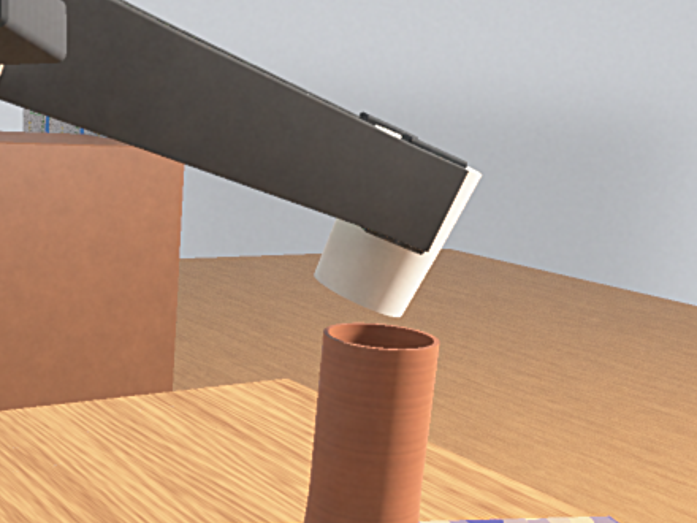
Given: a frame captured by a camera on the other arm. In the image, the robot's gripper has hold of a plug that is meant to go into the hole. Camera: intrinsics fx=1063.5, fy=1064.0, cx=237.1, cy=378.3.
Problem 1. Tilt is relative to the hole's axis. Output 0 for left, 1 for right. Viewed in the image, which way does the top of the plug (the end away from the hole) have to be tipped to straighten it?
0
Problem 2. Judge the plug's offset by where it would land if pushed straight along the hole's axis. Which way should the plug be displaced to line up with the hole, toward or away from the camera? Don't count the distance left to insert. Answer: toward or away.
away
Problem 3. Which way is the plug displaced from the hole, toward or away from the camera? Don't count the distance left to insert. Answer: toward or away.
toward
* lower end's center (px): x=357, y=294
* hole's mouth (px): x=381, y=335
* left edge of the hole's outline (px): x=328, y=330
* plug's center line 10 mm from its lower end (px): x=373, y=261
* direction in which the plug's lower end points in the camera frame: [-0.40, 0.87, 0.28]
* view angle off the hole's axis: 77 deg
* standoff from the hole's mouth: 11 mm
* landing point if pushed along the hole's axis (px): x=353, y=335
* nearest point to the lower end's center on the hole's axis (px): x=385, y=295
